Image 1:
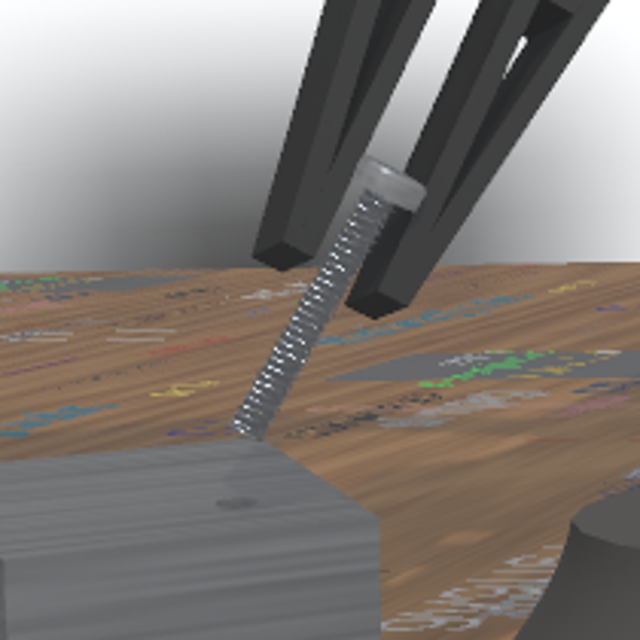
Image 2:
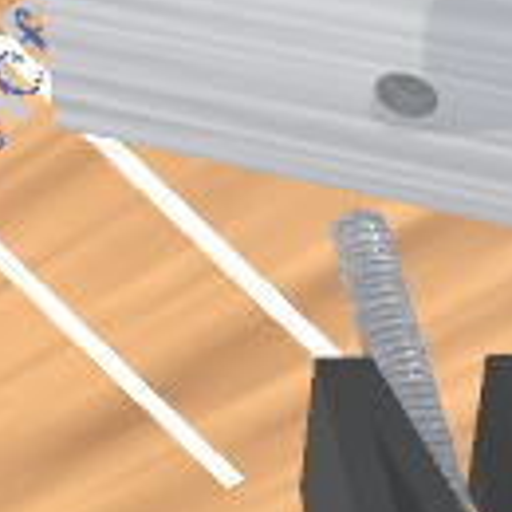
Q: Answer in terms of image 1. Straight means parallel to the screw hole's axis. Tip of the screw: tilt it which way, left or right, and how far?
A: 30° to the right

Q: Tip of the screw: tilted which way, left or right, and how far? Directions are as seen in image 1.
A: 30° to the left

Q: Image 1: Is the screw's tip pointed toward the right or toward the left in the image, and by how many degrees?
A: Toward the left, 30°

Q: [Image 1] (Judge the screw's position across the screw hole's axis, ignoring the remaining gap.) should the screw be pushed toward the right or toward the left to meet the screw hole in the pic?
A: toward the left

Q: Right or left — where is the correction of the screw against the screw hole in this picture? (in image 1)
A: Left

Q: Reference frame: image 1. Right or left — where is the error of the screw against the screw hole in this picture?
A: Right

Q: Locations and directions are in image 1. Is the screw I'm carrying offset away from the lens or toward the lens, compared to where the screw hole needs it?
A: It's offset toward the lens.

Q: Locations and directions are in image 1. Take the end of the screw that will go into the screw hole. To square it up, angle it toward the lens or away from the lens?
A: Away from the lens

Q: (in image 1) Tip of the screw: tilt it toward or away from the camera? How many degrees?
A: Away, 4°
